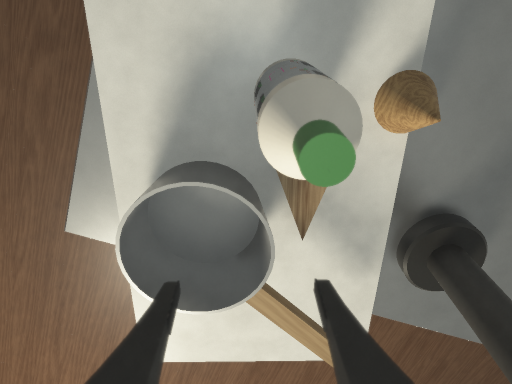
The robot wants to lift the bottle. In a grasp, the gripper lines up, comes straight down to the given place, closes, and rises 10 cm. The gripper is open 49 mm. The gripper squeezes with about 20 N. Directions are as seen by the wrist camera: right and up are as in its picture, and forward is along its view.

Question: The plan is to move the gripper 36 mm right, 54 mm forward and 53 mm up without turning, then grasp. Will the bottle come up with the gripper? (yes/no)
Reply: yes

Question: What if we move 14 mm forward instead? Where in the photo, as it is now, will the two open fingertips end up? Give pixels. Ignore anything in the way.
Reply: (187, 278) and (308, 276)

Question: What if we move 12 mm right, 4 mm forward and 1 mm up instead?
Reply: (214, 280) and (344, 278)

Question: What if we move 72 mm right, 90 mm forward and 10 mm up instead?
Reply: (328, 231) and (407, 230)

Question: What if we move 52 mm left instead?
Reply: (37, 286) and (172, 284)

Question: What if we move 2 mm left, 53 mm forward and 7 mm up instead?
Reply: (196, 246) and (292, 245)

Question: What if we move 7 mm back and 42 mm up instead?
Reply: (175, 170) and (317, 169)

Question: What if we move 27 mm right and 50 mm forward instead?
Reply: (255, 260) and (352, 259)

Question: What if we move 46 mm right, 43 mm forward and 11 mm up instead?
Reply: (293, 241) and (394, 240)
